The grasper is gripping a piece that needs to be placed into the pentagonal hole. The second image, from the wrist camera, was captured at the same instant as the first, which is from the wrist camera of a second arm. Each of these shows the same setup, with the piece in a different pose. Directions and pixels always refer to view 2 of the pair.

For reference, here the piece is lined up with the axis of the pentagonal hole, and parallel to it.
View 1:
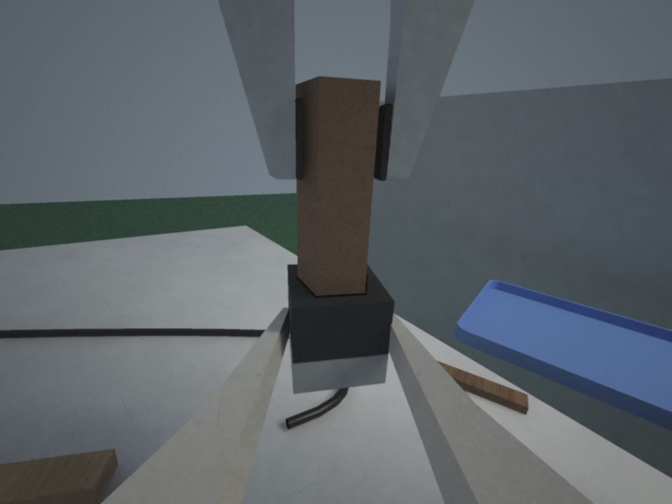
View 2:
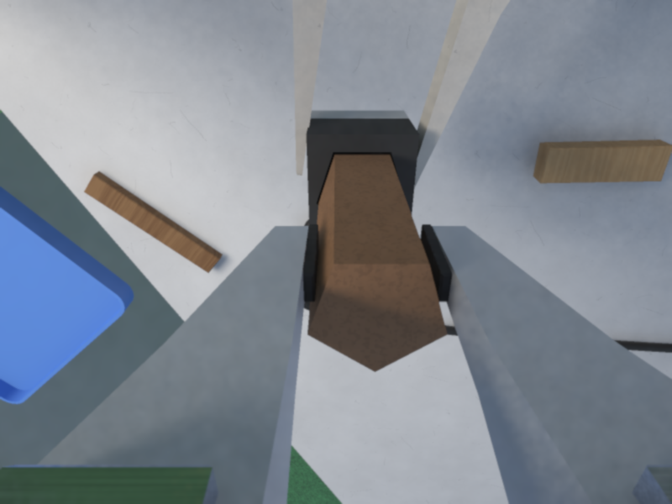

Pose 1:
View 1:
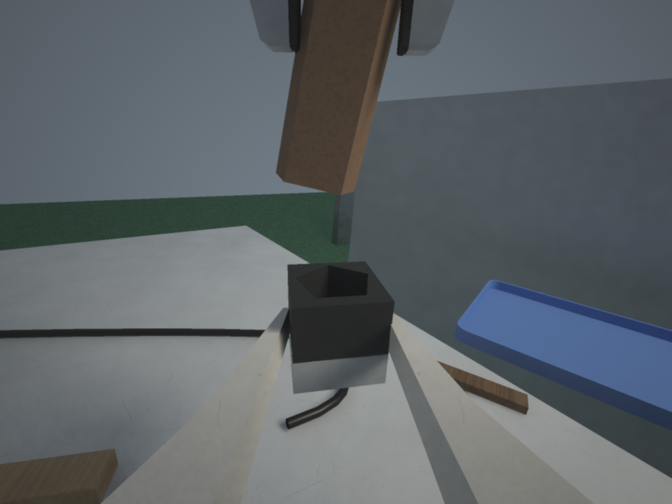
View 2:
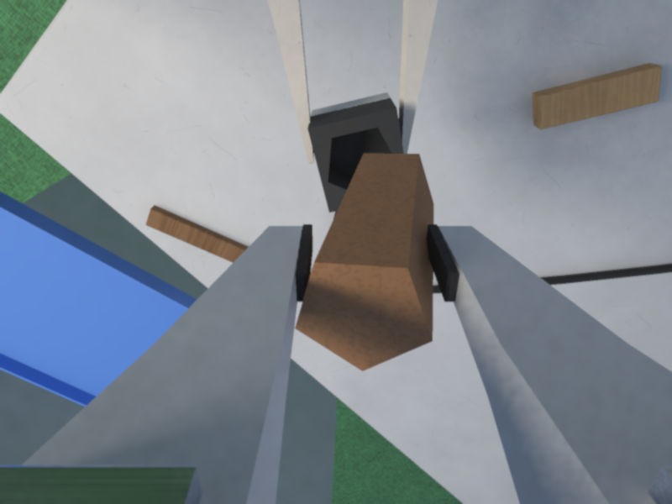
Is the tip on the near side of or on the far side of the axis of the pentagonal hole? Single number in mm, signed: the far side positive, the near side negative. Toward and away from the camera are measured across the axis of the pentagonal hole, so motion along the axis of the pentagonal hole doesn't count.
-1

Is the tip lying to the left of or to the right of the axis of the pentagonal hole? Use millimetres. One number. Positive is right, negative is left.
+8

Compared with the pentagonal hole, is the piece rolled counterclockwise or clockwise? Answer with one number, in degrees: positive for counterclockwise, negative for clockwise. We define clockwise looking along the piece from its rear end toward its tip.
-10

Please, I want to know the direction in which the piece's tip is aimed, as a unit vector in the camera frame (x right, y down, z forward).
[0.19, -0.50, 0.84]

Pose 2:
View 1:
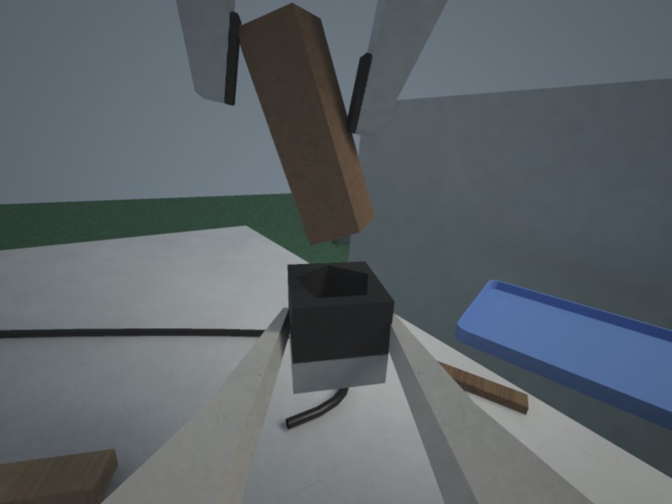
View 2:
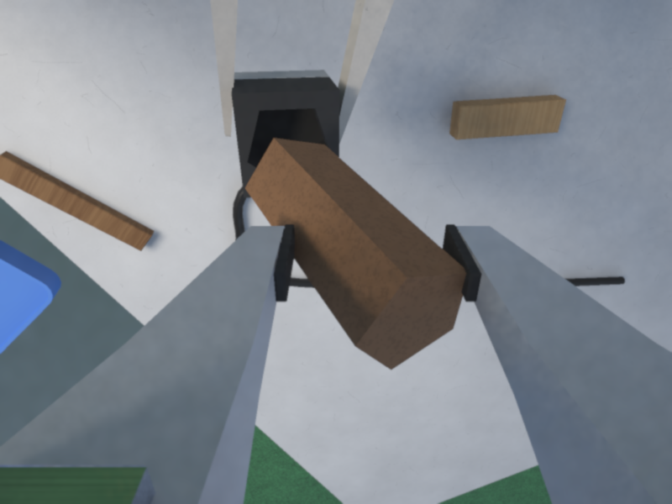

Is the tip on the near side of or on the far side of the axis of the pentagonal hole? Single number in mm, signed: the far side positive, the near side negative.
+3

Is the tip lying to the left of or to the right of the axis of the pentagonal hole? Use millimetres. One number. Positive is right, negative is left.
-2

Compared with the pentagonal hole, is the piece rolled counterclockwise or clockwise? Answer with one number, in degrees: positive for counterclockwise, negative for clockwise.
-17

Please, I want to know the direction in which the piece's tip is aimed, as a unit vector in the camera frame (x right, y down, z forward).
[-0.47, -0.57, 0.68]
